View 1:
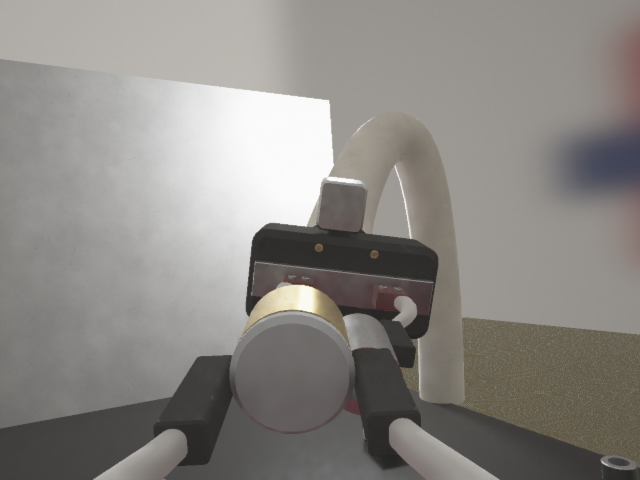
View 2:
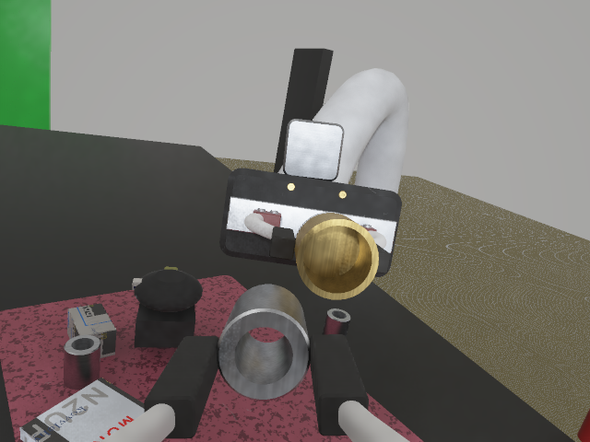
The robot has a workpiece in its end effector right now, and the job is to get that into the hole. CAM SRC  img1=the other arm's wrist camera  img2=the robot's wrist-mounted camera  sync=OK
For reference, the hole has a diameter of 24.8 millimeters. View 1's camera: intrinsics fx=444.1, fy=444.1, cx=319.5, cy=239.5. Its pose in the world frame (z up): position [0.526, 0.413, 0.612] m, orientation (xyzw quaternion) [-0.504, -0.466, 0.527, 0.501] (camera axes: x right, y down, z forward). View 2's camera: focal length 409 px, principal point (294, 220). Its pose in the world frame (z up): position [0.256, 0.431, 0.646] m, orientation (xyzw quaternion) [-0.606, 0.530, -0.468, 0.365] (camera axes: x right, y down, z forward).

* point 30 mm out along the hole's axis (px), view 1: (298, 305)
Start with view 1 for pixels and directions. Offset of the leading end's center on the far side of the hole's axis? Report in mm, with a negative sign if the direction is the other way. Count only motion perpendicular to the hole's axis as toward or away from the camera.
24
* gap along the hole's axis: 11 mm
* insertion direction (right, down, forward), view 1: [0.02, 0.14, -0.99]
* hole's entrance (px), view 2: (337, 259)
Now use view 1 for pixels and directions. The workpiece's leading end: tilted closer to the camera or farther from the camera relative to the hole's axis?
farther
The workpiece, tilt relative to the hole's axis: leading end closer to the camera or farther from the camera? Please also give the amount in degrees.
3 deg farther
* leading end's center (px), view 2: (267, 320)
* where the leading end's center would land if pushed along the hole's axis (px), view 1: (370, 398)
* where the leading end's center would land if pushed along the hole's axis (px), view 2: (268, 309)
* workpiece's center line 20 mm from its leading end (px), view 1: (359, 354)
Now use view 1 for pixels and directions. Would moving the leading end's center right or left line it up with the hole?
left
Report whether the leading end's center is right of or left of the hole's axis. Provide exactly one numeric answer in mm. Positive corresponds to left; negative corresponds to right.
-20
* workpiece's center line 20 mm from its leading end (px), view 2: (265, 340)
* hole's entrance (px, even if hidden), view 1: (296, 333)
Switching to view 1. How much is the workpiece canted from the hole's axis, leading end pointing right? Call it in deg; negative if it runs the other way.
-1
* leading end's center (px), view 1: (366, 381)
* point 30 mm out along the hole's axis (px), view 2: (352, 281)
